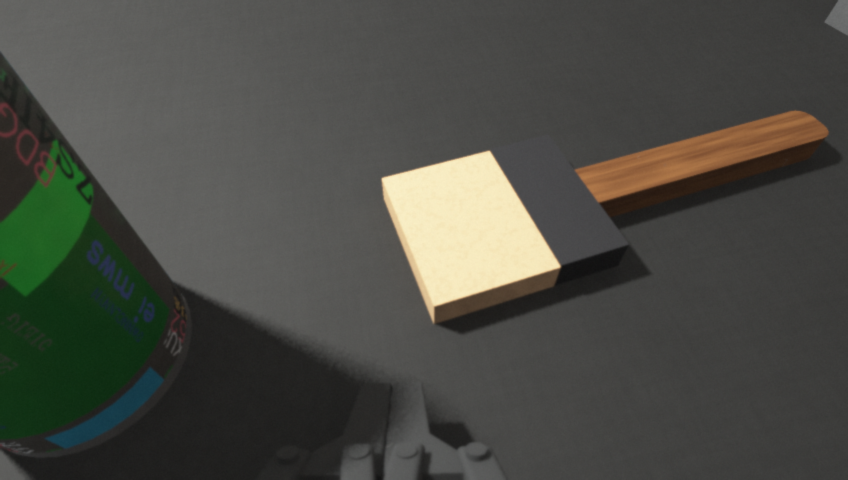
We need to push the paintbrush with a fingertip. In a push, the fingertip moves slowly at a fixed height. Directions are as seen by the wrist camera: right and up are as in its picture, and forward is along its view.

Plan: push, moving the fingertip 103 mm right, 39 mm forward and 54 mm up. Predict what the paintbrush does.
It slides along with almost no turn.

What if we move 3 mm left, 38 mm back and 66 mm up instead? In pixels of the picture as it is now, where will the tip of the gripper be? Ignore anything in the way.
(370, 160)

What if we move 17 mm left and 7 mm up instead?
(334, 387)

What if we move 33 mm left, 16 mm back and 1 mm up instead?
(257, 429)

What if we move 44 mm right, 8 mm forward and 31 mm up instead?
(541, 300)

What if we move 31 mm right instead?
(502, 411)

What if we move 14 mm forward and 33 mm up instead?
(395, 291)
